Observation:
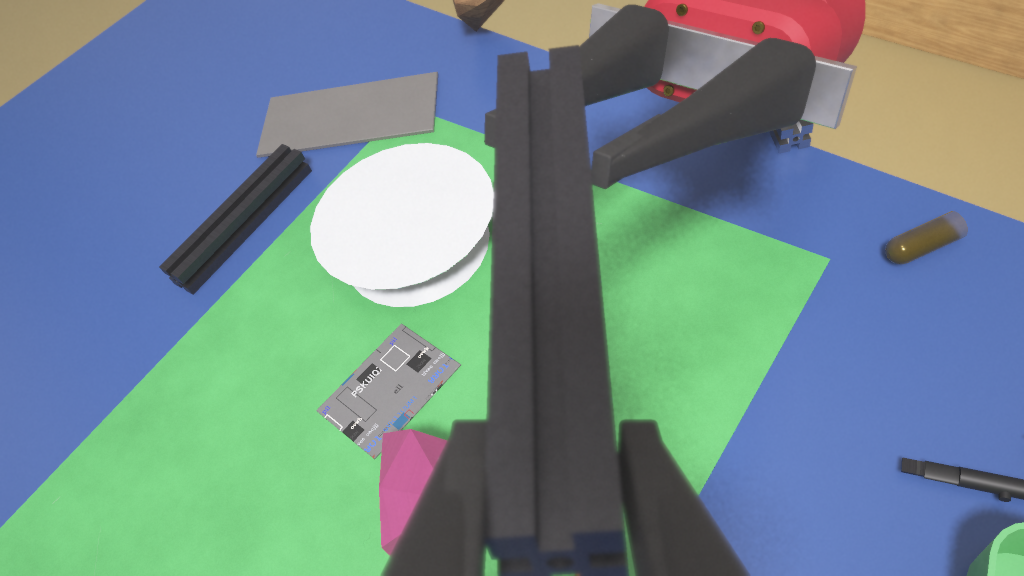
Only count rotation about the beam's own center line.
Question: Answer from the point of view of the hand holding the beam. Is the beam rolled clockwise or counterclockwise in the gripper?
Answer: Counterclockwise
